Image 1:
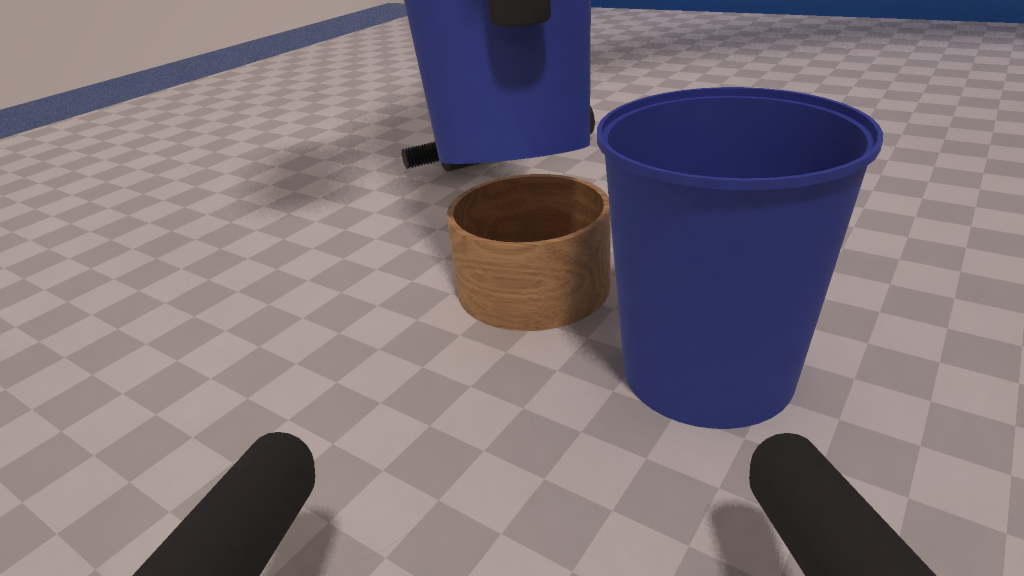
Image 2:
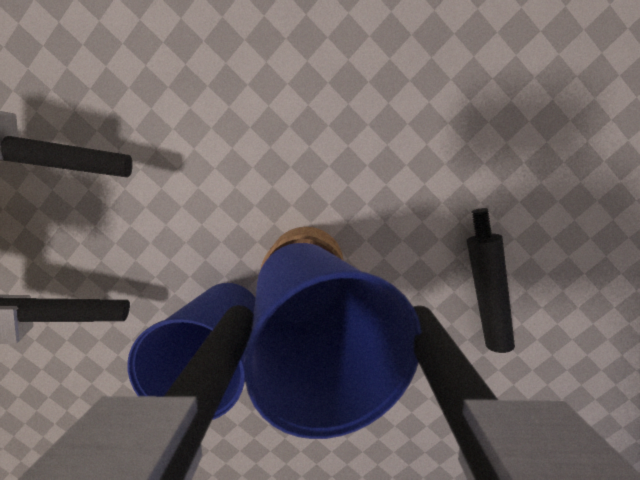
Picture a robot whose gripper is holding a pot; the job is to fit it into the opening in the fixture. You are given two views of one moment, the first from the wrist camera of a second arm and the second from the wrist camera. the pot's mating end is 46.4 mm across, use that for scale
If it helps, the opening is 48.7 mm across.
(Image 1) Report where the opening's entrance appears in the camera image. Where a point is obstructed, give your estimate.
(528, 206)
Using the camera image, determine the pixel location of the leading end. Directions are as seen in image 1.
(514, 152)
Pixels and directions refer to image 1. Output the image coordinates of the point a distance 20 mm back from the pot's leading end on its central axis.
(507, 84)
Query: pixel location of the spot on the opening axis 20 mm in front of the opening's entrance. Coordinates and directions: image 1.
(523, 147)
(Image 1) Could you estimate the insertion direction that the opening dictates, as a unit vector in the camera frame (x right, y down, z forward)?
[0.08, 0.84, 0.53]
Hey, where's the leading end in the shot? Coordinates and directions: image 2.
(300, 283)
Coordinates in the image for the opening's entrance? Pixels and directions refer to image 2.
(302, 277)
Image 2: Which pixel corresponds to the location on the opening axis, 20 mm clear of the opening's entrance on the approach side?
(299, 289)
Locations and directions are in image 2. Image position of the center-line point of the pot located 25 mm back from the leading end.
(309, 302)
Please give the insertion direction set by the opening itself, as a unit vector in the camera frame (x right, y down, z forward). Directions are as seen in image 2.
[0.03, -0.21, 0.98]
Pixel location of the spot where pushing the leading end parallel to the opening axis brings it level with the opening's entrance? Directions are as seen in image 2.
(302, 272)
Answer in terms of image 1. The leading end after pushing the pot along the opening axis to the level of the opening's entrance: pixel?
(518, 207)
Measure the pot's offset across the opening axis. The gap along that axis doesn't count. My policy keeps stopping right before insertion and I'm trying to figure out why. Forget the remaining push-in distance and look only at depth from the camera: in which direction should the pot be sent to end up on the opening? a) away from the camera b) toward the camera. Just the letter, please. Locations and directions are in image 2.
a
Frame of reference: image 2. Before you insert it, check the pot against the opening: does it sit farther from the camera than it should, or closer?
Closer
